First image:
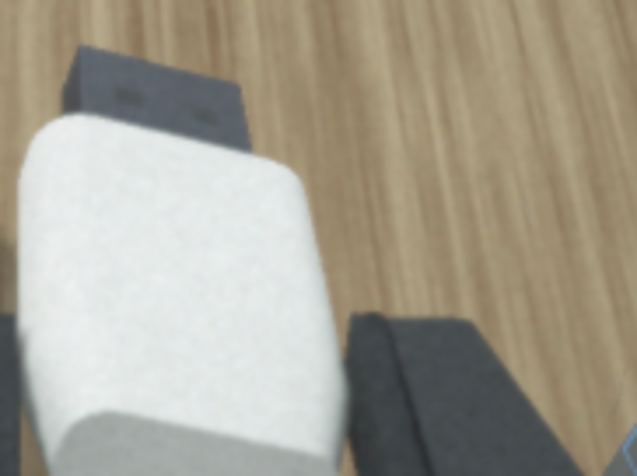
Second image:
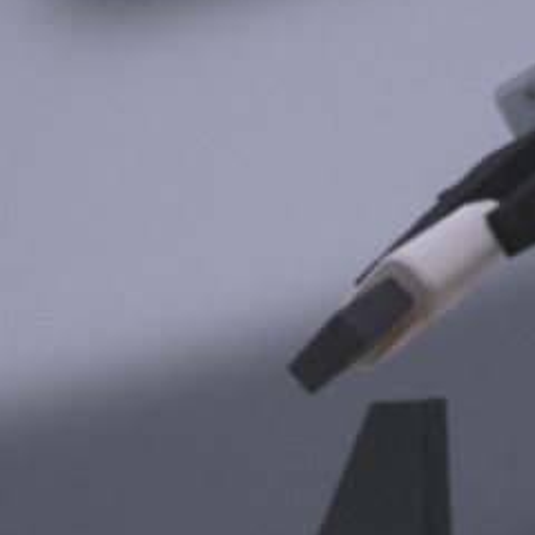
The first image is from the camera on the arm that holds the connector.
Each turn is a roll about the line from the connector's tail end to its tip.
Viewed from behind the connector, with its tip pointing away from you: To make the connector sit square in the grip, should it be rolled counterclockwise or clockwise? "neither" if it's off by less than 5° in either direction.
Counterclockwise

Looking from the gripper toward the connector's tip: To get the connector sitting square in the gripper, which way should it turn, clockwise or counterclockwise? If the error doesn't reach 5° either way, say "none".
Counterclockwise

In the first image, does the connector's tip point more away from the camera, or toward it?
Away

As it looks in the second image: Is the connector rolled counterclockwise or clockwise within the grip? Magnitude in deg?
16° counterclockwise
